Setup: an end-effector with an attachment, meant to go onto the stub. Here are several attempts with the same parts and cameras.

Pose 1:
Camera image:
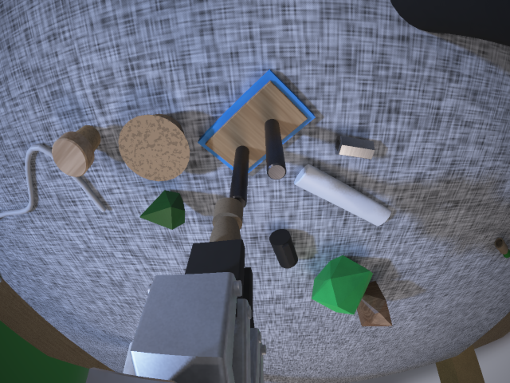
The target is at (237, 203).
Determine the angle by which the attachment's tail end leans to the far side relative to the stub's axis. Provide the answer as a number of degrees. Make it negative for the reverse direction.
0.0
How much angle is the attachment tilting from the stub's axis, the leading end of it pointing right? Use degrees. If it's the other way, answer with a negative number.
0.0
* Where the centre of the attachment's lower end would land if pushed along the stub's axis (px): (229, 204)

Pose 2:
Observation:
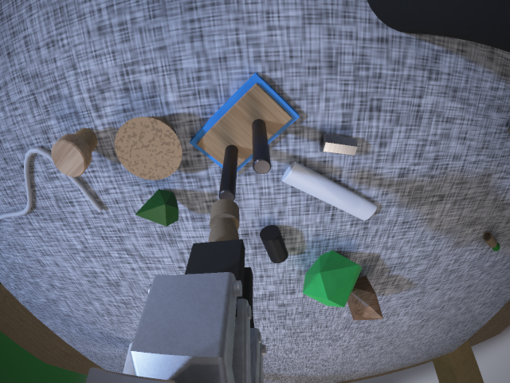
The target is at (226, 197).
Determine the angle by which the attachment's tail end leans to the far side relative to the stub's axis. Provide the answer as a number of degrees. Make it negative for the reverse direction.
-1.1
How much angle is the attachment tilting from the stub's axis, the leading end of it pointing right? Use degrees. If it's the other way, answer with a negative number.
-1.9
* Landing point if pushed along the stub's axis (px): (226, 195)

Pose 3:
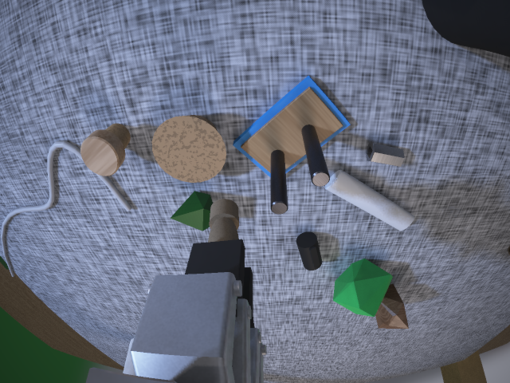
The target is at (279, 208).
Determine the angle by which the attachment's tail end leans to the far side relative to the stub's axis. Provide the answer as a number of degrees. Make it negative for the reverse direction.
-2.3
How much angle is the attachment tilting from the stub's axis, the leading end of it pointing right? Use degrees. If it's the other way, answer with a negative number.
-6.3
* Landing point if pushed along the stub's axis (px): (225, 205)

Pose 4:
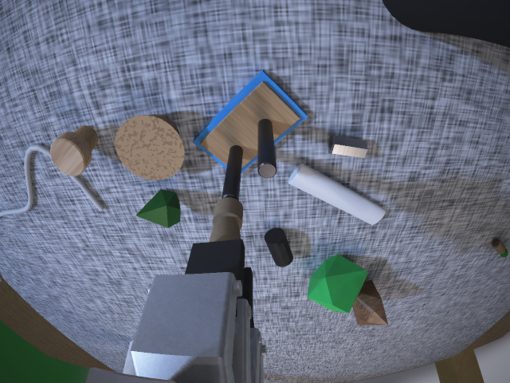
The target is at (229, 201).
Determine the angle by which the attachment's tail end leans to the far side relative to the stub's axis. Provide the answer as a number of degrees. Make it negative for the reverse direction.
0.0
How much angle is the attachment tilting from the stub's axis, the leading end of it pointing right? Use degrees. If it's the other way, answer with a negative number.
0.0
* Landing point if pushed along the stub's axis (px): (229, 201)

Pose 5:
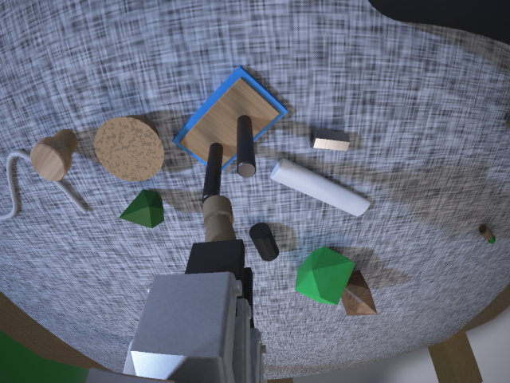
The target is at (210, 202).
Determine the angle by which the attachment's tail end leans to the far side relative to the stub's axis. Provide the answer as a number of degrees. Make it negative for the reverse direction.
-1.2
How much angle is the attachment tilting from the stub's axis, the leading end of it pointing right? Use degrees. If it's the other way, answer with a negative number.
-6.2
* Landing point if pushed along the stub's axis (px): (217, 200)

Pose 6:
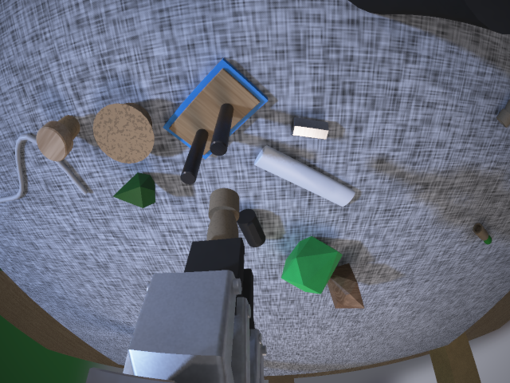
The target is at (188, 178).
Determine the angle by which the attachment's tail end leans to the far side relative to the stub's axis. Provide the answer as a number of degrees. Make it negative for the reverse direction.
6.1
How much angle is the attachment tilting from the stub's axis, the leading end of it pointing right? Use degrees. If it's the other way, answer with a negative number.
-3.8
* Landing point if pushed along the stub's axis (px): (227, 172)

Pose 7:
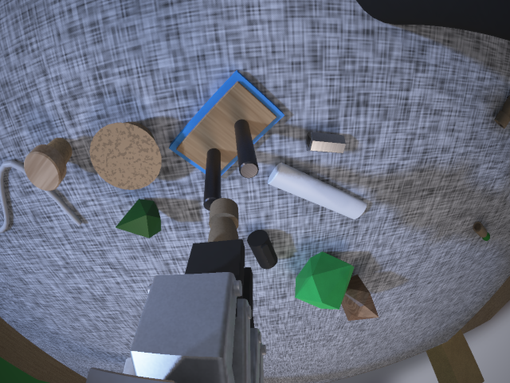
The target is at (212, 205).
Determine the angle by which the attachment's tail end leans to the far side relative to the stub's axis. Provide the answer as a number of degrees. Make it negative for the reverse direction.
0.6
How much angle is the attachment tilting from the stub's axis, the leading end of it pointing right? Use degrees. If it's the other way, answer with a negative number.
2.3
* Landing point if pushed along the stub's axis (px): (224, 207)

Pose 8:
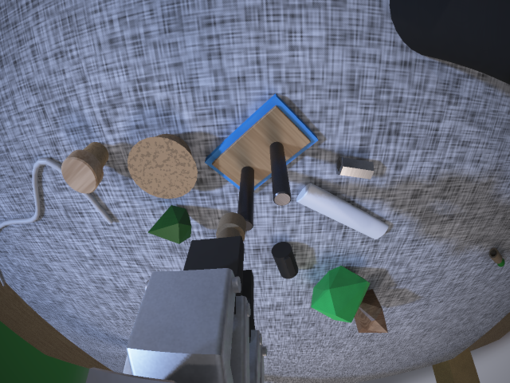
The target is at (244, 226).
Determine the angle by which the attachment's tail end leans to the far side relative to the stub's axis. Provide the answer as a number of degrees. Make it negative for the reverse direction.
-13.5
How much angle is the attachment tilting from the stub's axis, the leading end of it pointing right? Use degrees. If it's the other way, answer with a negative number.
2.9
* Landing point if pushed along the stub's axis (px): (233, 220)
